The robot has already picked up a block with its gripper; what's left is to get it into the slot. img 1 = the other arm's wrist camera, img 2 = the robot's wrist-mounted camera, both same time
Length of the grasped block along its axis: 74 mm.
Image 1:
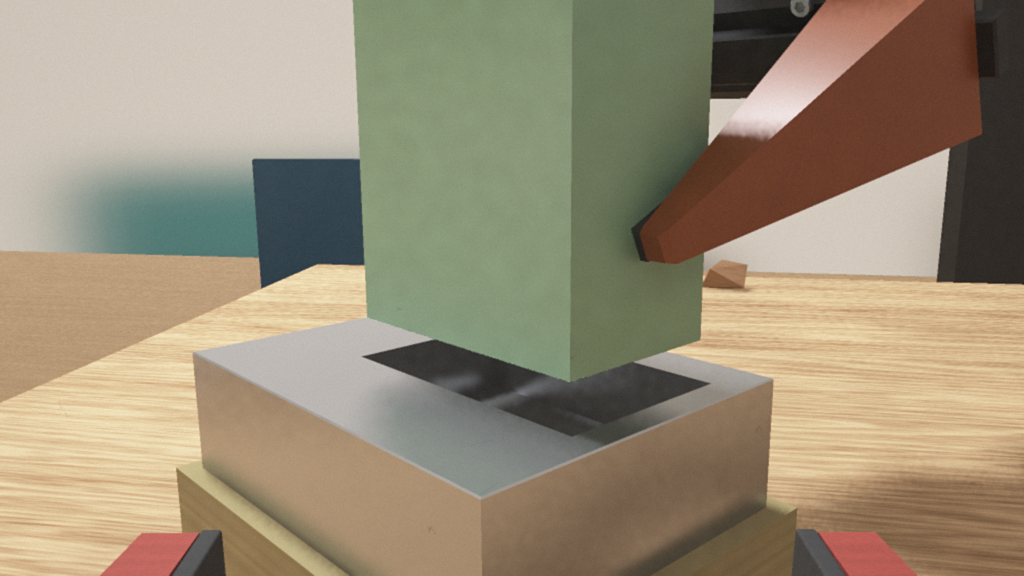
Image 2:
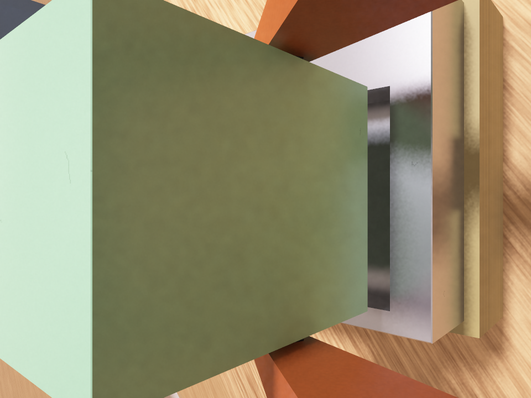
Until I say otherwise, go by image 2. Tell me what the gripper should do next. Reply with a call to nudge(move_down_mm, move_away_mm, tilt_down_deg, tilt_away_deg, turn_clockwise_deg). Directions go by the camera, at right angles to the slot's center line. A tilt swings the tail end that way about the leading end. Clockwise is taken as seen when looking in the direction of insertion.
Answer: nudge(-0.1, -0.6, 0, 0, 0)
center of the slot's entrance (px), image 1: [526, 369]
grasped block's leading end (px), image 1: [524, 328]
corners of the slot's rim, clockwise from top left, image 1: [360, 356], [496, 324], [711, 383], [572, 436]
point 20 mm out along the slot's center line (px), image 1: [525, 271]
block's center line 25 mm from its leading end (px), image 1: [523, 202]
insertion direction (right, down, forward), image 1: [0.01, 0.98, 0.21]
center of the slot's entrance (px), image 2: [330, 198]
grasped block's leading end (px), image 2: [312, 199]
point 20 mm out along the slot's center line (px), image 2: [289, 198]
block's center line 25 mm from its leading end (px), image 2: [253, 199]
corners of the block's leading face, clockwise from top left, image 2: [266, 106], [367, 86], [367, 311], [266, 291]
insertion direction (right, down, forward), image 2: [0.66, 0.00, 0.75]
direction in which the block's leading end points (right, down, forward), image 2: [0.66, 0.00, 0.75]
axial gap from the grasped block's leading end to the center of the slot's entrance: 8.5 mm
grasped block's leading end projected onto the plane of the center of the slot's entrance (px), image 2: [328, 199]
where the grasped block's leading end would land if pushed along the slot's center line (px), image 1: [524, 370]
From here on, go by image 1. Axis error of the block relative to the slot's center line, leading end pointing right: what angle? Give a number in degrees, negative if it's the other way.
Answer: 0
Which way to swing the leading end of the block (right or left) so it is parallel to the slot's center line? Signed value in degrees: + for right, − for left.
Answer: 0
